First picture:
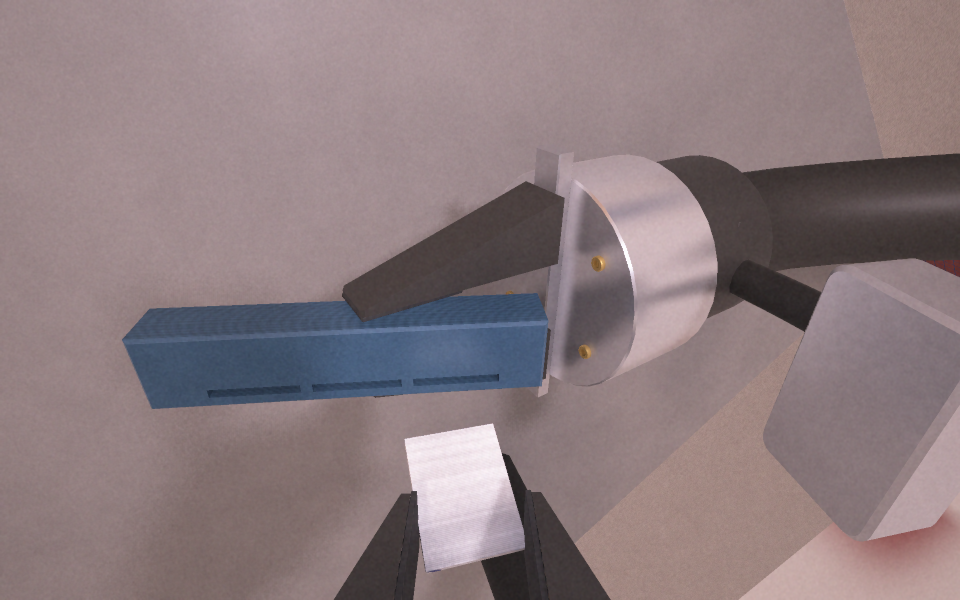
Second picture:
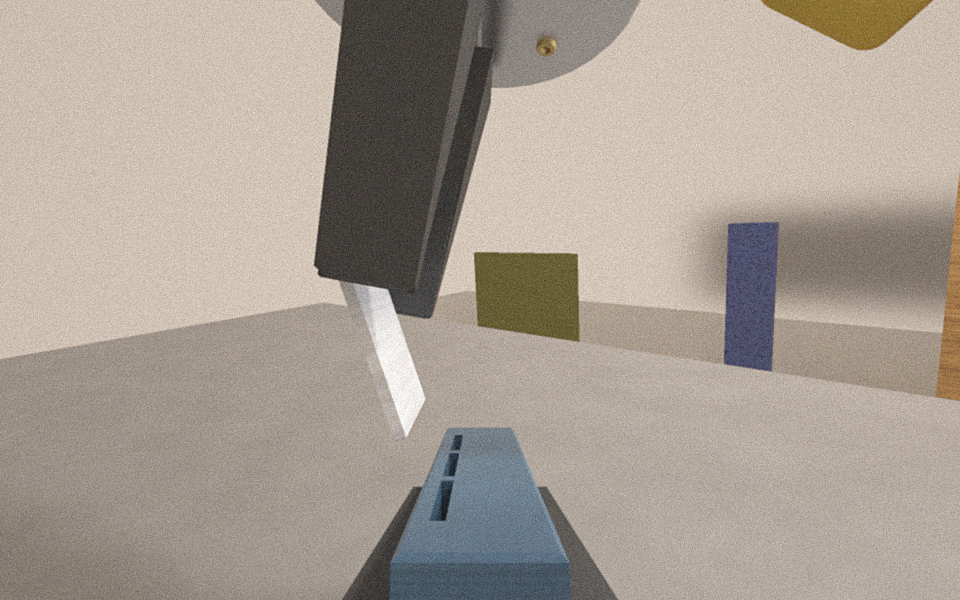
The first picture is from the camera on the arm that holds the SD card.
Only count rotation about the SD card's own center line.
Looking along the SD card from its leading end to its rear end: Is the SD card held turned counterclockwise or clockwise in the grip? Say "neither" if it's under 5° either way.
counterclockwise
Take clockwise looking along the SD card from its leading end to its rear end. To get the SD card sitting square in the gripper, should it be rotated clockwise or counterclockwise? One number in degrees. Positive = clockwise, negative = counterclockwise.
+6
